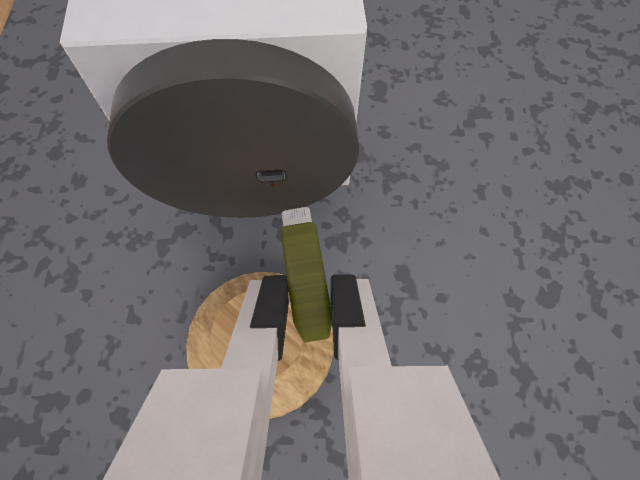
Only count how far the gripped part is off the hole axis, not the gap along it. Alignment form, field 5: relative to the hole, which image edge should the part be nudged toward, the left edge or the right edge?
Left edge
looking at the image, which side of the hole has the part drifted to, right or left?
right
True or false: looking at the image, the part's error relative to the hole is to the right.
True
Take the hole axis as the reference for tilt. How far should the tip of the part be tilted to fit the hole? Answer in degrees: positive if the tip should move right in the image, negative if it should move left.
+5°
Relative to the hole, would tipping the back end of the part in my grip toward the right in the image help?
No
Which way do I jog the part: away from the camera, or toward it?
away
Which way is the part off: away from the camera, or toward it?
toward
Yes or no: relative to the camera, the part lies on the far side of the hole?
No
